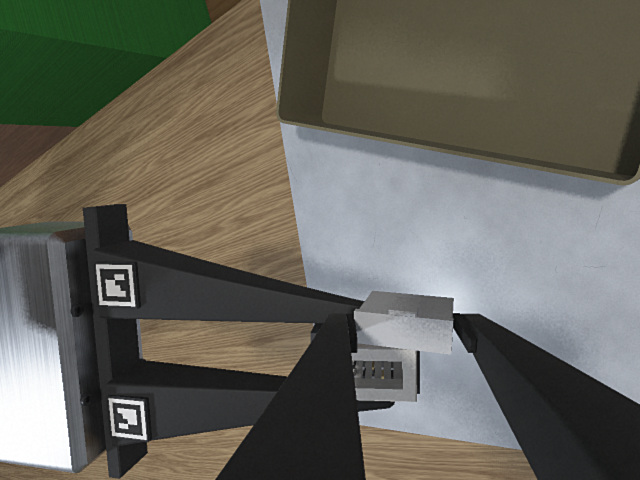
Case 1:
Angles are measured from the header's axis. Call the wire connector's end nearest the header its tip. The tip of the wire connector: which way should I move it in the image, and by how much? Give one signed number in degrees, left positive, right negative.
10°

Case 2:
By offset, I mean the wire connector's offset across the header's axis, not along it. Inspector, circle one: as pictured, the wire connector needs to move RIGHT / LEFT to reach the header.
Left

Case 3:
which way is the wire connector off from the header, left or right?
right

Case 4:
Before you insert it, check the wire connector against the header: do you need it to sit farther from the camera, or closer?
Farther

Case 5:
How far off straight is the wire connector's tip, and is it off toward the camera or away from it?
3°, toward the camera

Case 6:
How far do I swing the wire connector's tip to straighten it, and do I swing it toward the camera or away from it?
3°, away from the camera

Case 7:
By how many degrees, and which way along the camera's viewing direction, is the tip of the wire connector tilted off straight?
3° toward the camera

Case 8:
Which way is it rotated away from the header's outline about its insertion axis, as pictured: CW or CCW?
CW
